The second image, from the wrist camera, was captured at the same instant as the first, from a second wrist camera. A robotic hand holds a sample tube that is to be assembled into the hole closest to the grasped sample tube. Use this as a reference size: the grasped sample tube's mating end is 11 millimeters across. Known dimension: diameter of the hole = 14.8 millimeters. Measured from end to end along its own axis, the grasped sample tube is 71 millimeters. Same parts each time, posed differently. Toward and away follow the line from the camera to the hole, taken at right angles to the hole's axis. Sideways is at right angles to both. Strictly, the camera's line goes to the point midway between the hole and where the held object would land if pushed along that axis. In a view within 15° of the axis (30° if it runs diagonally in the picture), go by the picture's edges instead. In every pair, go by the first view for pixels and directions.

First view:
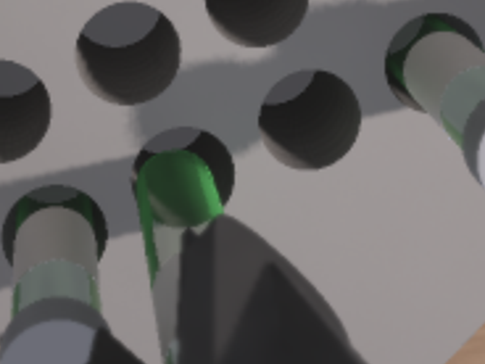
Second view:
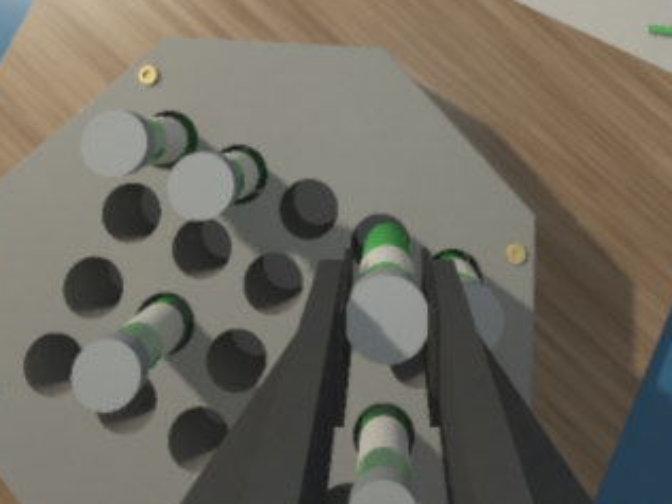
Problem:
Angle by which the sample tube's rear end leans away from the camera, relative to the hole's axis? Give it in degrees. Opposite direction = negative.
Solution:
0
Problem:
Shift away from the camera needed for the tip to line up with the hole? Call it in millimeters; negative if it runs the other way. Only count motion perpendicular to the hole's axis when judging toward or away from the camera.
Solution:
-0.6

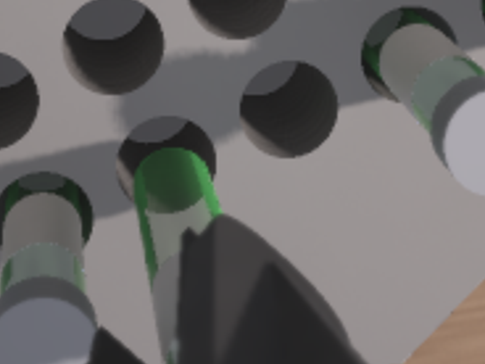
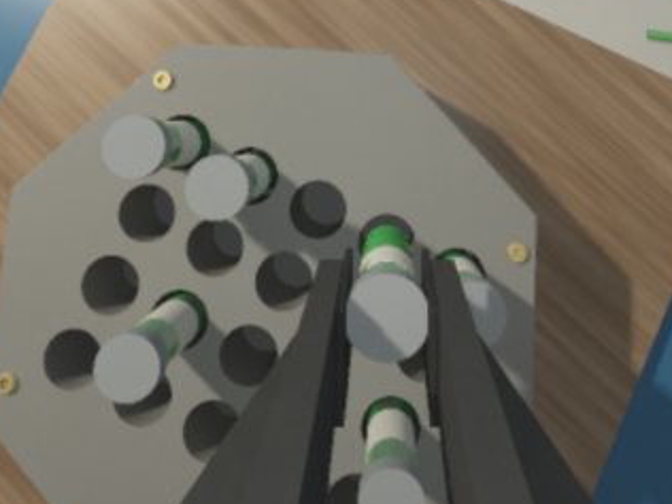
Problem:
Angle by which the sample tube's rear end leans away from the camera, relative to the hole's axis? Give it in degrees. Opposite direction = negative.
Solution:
0
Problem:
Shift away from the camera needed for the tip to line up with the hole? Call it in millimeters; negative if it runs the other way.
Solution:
0.0

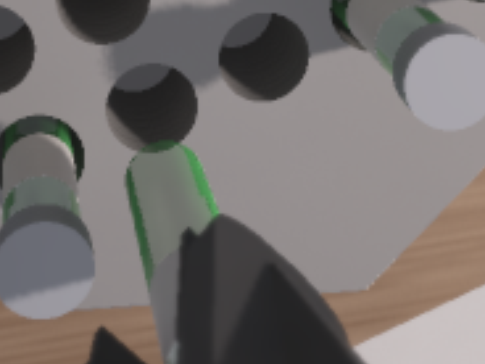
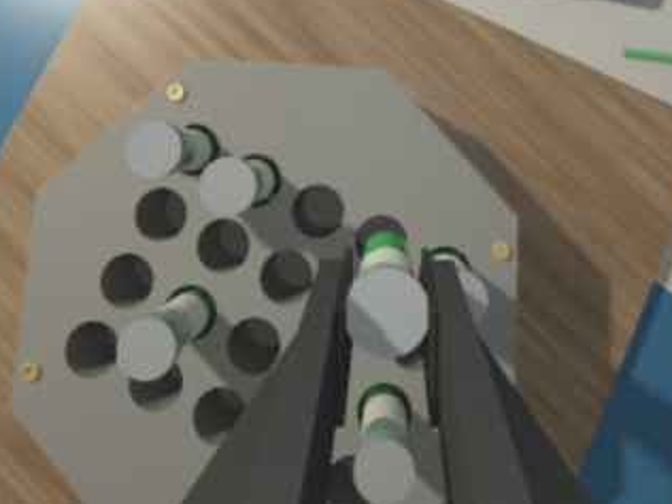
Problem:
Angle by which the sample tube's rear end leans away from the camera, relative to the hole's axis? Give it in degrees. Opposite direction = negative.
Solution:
0
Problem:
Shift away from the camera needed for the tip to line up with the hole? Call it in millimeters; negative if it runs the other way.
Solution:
-0.8

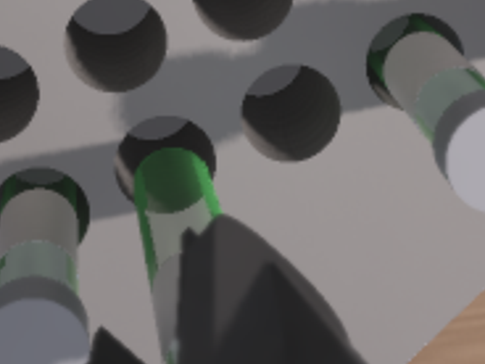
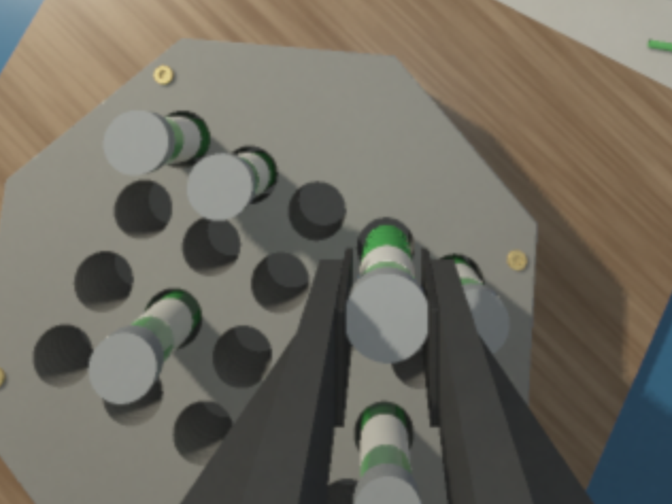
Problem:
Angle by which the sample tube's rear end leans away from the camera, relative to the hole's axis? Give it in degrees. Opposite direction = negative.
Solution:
-1
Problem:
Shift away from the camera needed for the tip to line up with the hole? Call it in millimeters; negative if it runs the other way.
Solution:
-0.6

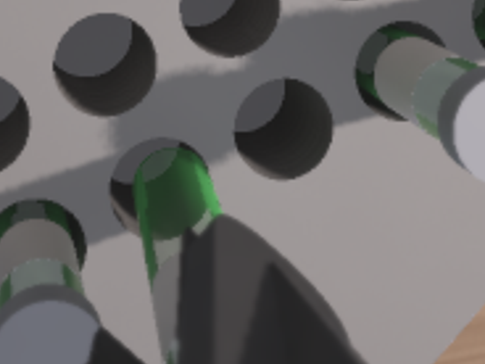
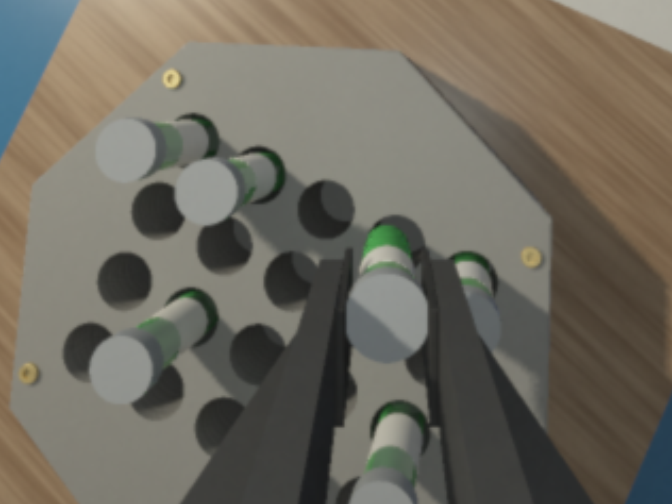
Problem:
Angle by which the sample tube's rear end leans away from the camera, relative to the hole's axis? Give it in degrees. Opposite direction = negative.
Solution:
4
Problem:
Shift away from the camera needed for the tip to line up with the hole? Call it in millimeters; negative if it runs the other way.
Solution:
0.9

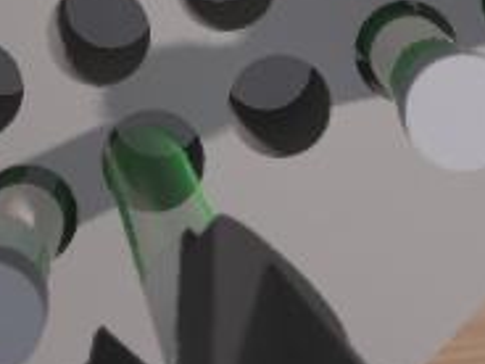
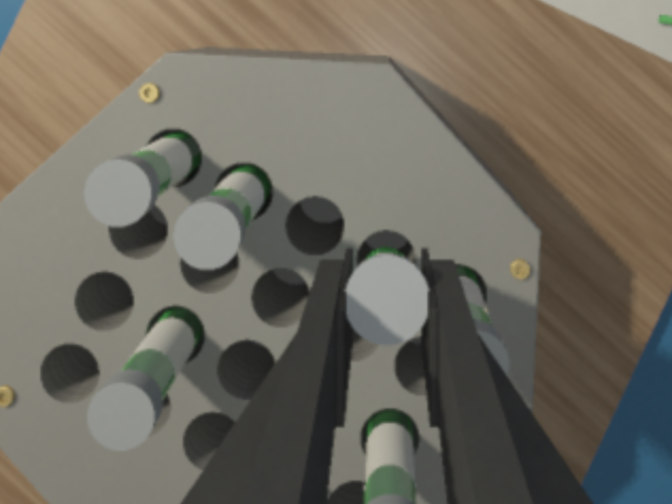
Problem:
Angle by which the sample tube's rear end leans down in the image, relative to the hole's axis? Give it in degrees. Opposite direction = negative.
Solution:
9
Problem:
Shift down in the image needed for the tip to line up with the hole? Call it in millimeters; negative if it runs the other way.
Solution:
1.1
